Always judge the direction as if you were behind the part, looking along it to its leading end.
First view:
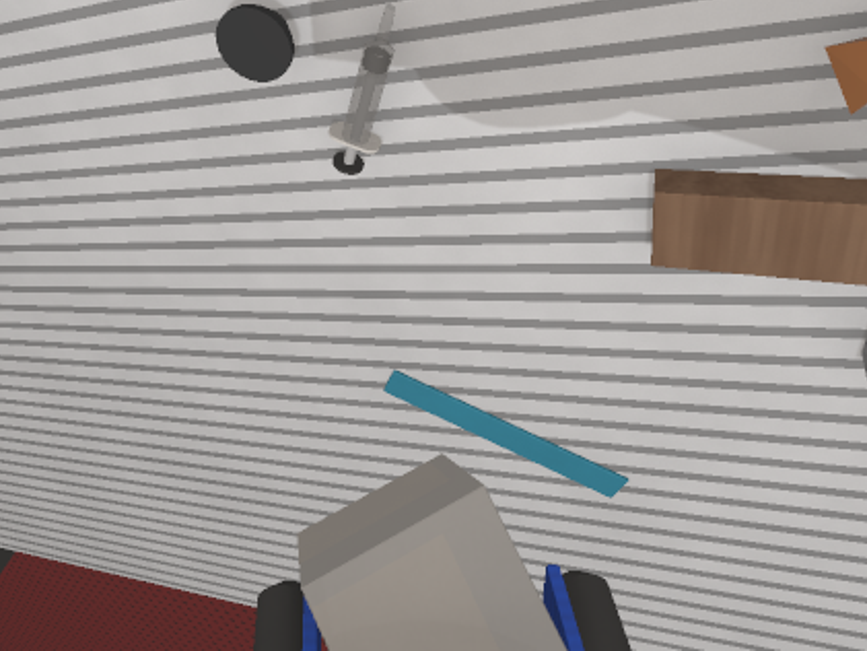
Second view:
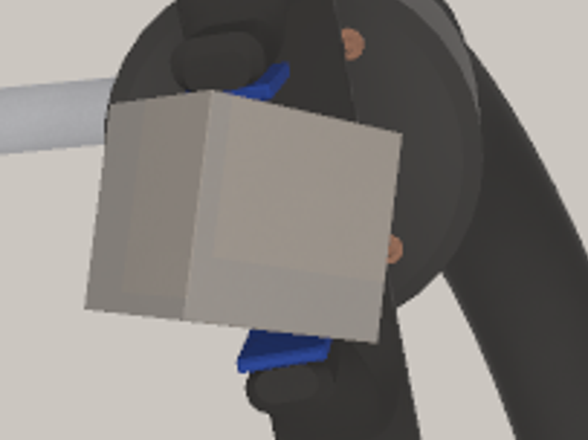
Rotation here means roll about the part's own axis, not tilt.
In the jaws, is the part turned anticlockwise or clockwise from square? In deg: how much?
anticlockwise, 24.3°

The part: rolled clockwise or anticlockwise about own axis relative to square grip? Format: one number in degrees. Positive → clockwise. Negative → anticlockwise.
-24.3

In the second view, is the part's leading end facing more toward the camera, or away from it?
toward
